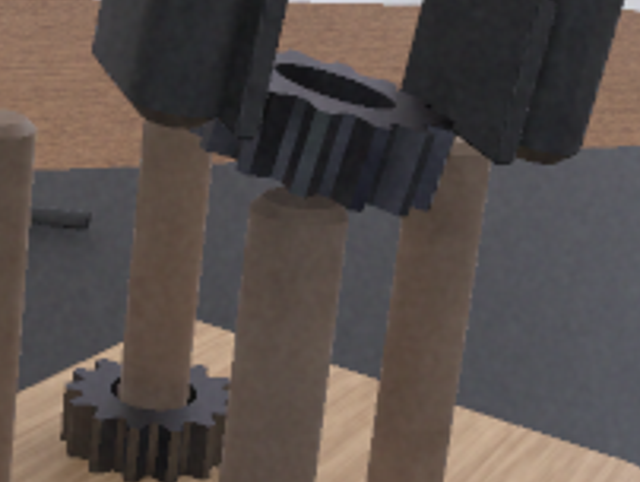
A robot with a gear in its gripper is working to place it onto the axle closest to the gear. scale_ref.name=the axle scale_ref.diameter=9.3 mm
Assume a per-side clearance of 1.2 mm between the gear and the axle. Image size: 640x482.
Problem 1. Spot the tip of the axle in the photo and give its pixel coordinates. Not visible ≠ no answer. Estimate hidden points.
(300, 198)
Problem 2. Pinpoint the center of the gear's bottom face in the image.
(309, 162)
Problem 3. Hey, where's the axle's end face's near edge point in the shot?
(299, 209)
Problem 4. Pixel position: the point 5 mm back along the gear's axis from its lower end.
(326, 113)
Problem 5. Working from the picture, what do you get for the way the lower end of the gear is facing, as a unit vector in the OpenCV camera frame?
[-0.29, 0.93, 0.23]
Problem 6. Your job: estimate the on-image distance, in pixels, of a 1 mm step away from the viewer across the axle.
3.0
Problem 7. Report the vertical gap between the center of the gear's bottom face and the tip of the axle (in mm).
3.0 mm
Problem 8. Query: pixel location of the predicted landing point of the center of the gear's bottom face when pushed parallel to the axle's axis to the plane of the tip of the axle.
(306, 193)
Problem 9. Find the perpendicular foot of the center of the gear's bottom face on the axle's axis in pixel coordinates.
(304, 167)
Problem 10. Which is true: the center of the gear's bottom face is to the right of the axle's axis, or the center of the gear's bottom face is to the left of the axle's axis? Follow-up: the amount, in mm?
Right, 0.4 mm
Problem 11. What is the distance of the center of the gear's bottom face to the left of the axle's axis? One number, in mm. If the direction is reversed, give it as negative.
-0.4
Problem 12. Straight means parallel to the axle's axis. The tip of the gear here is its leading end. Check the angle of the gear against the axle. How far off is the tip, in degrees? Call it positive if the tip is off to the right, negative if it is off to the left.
-11°
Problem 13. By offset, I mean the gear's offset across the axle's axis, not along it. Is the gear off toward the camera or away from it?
away
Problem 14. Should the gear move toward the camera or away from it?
toward
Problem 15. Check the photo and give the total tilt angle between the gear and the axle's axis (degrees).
11°
